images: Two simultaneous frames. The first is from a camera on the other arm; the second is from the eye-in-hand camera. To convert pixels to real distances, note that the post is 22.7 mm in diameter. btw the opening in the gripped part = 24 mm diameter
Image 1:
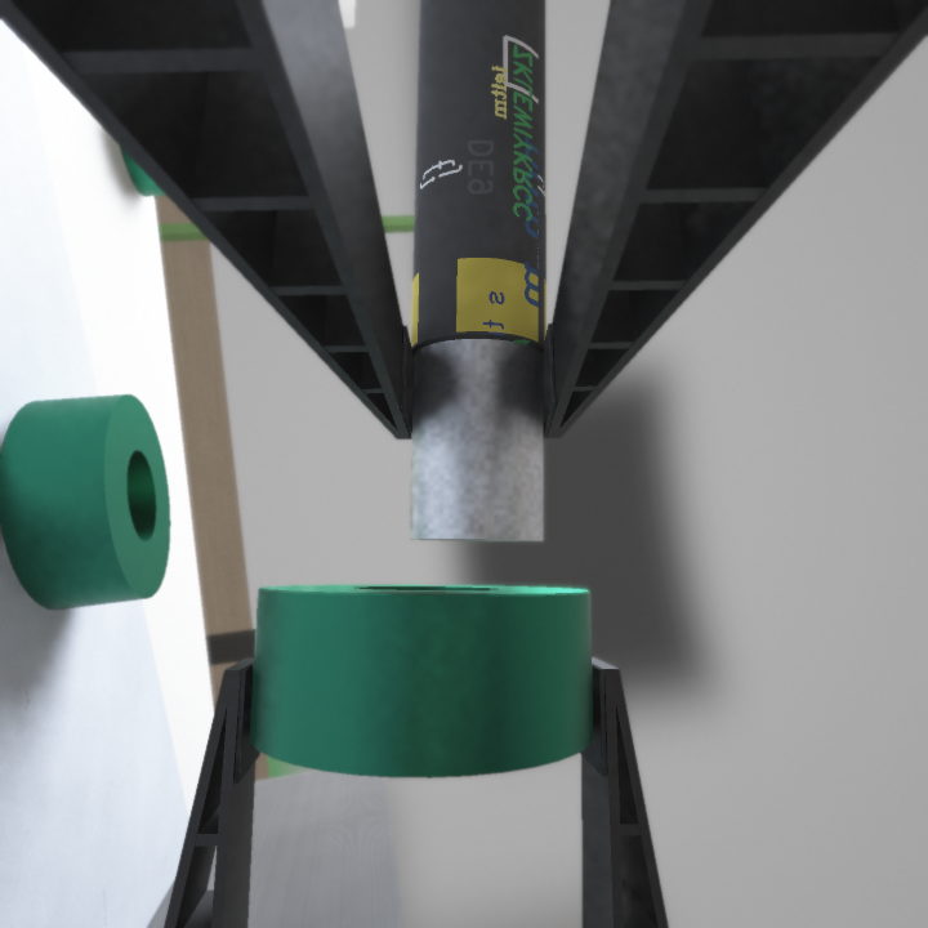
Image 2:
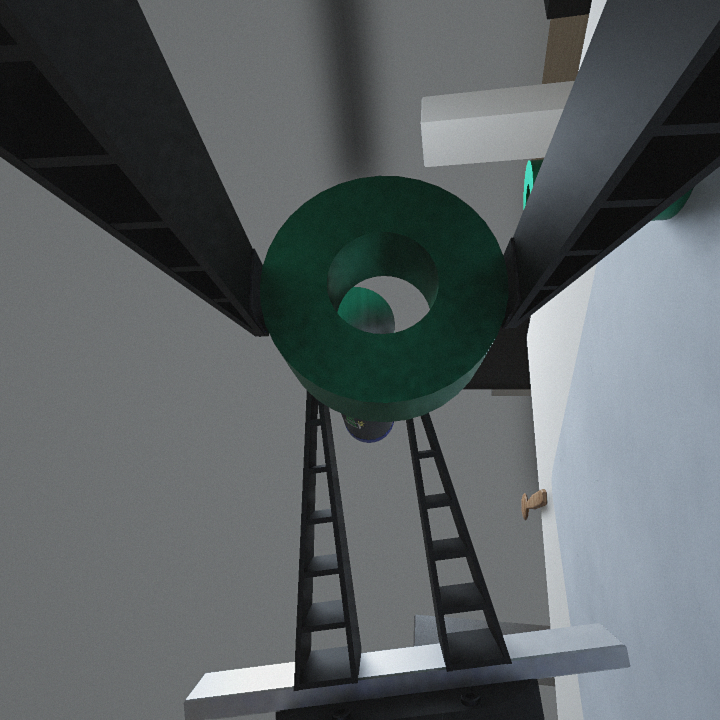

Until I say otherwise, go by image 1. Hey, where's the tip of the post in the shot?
(476, 540)

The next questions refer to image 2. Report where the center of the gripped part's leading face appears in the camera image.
(383, 318)

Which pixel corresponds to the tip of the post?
(352, 324)

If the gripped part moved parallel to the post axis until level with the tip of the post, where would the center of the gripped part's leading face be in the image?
(384, 330)

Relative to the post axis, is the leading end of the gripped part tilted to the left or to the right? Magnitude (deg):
0.2° right

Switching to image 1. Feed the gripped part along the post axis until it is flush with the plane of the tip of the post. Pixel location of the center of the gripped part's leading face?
(427, 539)

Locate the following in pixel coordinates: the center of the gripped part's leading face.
(426, 588)

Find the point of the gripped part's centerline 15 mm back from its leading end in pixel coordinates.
(424, 682)

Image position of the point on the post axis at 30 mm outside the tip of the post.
(474, 723)

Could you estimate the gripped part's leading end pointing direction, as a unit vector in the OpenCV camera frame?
[0.01, -0.99, 0.16]

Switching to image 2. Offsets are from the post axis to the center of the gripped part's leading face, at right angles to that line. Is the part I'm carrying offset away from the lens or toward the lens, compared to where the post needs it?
It's offset toward the lens.

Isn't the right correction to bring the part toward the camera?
No

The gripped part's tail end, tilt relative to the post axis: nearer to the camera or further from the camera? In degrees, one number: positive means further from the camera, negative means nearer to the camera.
-1.6

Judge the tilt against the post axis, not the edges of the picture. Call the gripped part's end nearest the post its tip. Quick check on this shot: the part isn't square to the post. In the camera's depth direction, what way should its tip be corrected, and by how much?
Toward the camera, 1.6°

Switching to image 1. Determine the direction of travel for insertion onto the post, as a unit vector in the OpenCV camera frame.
[0.01, -0.99, 0.13]

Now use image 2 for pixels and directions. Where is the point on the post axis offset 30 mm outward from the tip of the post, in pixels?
(343, 270)

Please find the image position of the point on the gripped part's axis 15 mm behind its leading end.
(382, 294)

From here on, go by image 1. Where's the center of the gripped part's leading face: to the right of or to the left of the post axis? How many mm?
8.2 mm left

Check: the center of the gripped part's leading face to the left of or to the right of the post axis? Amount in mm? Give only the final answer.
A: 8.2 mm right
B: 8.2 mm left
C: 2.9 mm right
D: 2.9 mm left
B
